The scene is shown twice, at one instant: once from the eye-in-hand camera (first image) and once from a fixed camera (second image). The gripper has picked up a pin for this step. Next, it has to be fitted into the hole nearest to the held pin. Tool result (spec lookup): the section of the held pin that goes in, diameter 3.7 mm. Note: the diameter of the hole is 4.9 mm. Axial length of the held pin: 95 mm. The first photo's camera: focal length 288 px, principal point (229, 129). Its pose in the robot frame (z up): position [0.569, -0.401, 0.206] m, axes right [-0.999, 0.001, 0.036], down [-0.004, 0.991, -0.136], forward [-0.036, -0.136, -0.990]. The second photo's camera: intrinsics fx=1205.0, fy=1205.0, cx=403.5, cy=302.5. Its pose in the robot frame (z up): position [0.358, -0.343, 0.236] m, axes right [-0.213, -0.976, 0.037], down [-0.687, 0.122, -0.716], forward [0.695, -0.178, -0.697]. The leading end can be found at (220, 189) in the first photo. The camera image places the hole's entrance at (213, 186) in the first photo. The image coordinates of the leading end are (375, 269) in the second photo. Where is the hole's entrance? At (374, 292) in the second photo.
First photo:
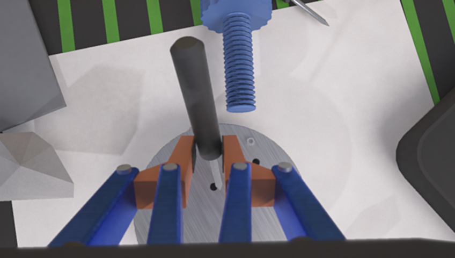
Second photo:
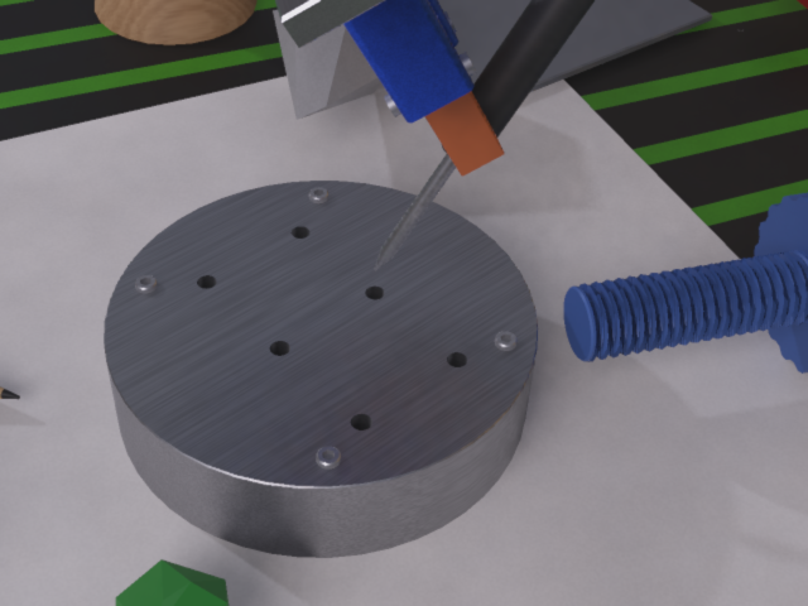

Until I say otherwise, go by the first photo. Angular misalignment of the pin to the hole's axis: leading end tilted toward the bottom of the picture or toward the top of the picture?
down
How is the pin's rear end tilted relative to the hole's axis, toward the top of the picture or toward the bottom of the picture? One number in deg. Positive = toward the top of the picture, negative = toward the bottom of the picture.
+33
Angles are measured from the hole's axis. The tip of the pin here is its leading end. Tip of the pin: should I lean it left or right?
Left.
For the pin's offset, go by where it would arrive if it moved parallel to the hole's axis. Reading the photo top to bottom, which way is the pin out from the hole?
Toward the bottom
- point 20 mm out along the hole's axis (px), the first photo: (213, 189)
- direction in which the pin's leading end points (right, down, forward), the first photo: [0.09, 0.65, 0.75]
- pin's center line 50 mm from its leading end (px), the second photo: (491, 102)
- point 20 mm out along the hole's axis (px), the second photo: (376, 232)
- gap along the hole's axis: 11.5 mm
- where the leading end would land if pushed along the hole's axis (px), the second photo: (374, 303)
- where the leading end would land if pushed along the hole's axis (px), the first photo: (220, 188)
